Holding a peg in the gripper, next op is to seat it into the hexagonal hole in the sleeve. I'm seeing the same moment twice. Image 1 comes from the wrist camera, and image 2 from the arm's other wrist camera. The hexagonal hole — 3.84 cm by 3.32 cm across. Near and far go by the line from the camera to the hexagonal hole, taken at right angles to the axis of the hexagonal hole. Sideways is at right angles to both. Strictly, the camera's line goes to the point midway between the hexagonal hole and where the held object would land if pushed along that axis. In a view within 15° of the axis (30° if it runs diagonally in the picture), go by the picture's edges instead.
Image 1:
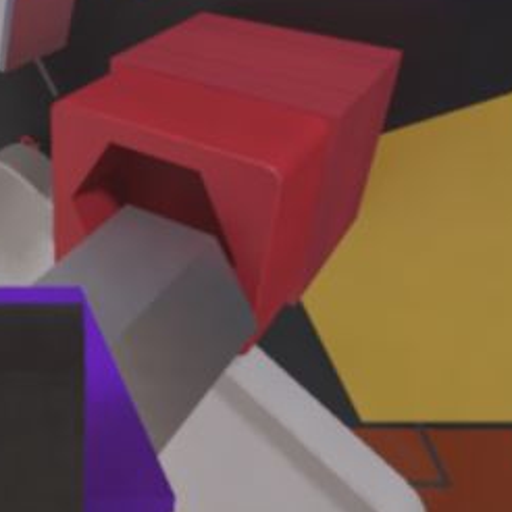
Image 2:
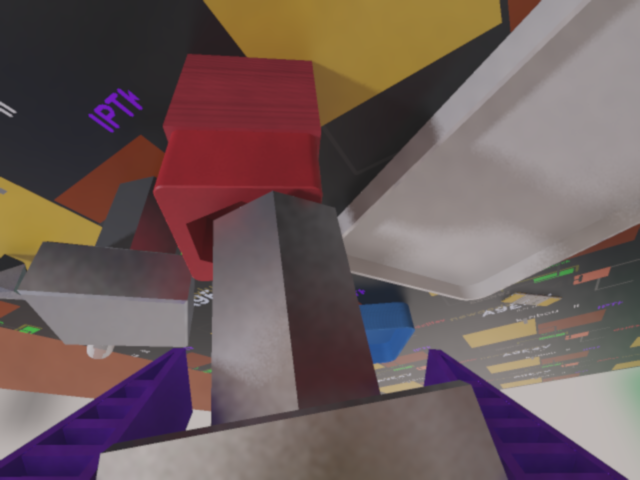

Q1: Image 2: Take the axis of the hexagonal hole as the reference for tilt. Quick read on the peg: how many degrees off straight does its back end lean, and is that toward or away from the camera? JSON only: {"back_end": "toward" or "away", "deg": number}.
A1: {"back_end": "away", "deg": 2}
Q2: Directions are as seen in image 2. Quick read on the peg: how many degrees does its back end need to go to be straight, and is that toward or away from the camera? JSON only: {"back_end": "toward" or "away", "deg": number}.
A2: {"back_end": "toward", "deg": 2}
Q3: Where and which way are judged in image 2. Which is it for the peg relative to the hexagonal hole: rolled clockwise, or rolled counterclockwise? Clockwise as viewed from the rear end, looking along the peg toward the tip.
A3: Counterclockwise
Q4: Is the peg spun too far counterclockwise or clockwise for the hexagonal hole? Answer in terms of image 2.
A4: Counterclockwise
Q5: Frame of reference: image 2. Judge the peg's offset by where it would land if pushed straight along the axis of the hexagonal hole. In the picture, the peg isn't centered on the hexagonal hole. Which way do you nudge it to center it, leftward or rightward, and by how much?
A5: Leftward, 9.0 mm
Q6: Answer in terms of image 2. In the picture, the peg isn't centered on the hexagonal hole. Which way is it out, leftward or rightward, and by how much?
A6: Rightward, 9.0 mm
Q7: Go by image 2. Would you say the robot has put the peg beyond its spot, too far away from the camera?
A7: No
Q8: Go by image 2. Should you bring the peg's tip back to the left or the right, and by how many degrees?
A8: The right, 6°
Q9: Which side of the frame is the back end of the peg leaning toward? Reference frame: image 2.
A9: Right
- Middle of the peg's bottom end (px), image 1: [170, 286]
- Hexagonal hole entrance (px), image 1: [147, 229]
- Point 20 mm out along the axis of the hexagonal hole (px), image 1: [88, 280]
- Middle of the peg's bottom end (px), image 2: [278, 233]
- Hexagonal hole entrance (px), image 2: [248, 242]
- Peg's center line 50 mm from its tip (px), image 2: [300, 425]
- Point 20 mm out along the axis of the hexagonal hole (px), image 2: [244, 300]
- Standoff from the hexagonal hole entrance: 2.1 mm
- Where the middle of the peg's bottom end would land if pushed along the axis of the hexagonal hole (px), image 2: [278, 228]
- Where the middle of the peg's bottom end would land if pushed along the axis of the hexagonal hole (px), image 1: [175, 281]
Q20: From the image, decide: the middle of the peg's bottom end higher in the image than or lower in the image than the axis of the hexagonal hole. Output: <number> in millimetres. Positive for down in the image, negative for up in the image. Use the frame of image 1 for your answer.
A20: 11.2
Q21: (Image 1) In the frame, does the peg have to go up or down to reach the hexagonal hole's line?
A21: It has to go up in the frame.
